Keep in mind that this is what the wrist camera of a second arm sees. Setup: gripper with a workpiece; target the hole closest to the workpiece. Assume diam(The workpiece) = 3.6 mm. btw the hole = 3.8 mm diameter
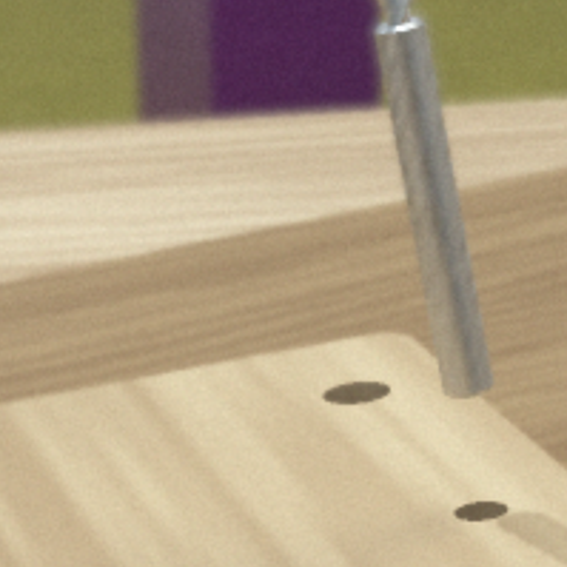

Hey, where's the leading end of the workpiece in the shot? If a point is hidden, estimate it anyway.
[469, 392]
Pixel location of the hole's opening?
[481, 511]
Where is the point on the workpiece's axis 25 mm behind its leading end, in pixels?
[402, 40]
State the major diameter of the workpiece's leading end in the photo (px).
51 px
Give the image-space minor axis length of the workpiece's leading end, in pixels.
13 px
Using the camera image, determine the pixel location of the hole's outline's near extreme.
[482, 520]
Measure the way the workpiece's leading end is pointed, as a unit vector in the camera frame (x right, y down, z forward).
[0.19, 0.95, 0.27]
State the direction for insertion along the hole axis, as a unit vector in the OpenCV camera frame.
[0.10, 0.94, 0.34]
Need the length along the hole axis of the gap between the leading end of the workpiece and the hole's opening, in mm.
8.1 mm
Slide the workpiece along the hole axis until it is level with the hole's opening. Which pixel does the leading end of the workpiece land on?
[480, 501]
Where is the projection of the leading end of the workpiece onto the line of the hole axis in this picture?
[470, 402]
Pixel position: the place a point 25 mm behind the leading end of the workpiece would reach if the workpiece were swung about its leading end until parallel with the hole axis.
[435, 40]
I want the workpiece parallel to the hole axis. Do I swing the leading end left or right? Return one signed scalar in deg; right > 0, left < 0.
-5
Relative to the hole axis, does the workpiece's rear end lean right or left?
left
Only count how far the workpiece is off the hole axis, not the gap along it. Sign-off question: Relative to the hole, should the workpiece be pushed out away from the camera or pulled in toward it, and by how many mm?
In toward the camera, 2.0 mm
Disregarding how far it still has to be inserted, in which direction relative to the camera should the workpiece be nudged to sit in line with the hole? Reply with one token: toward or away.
toward
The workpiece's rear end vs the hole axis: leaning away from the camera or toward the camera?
away
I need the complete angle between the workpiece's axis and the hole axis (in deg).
7 deg
